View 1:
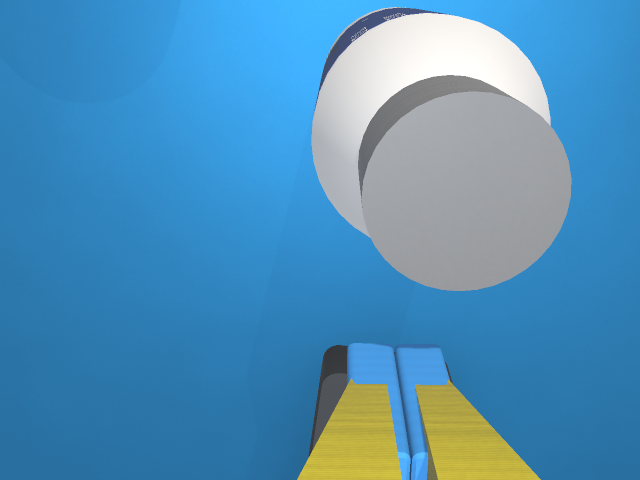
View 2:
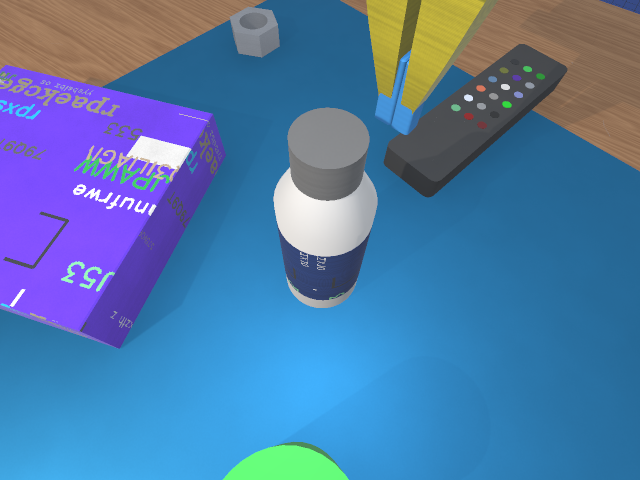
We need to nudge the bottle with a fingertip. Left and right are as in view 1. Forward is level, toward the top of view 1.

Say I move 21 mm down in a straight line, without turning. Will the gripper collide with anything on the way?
No
